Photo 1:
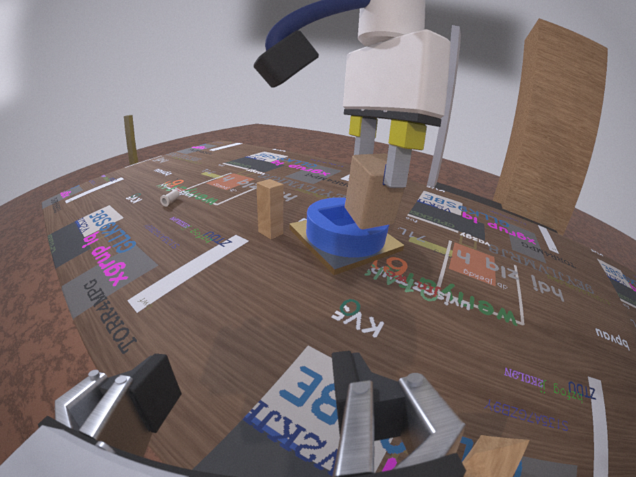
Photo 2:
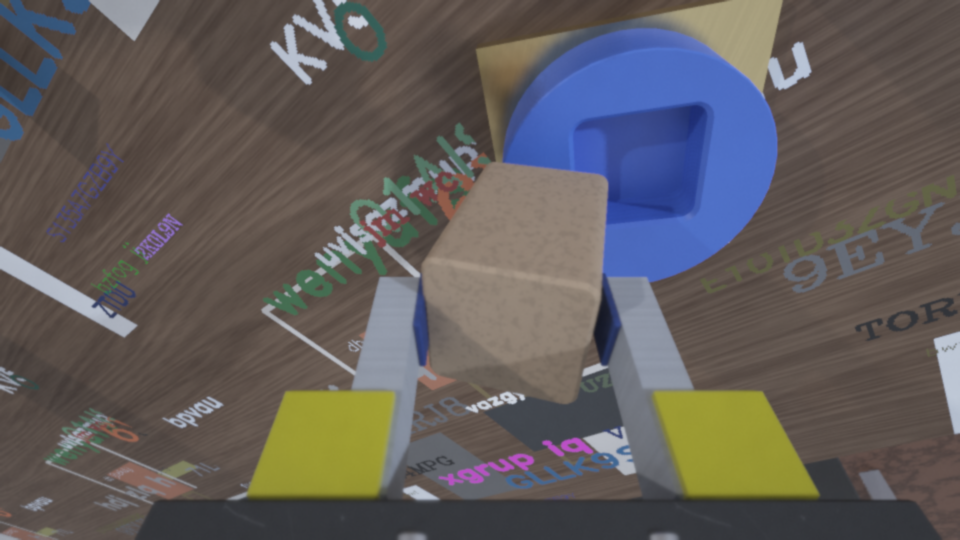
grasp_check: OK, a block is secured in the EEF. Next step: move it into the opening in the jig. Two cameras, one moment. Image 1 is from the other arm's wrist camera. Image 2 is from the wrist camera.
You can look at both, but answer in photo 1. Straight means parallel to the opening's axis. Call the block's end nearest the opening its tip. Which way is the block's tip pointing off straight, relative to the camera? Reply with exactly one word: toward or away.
away

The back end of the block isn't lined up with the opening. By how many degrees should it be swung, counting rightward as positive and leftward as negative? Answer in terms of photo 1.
-2°

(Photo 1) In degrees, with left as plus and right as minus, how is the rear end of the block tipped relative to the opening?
-2°

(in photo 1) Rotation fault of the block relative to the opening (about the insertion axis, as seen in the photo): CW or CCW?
CW

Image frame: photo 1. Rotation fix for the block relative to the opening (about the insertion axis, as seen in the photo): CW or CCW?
CCW

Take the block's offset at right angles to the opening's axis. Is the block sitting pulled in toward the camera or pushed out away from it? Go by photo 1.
Pulled in toward the camera, 20.7 mm.

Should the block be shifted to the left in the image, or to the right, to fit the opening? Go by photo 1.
It should be shifted to the left.

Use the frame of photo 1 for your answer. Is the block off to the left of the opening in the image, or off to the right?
It's off to the right.
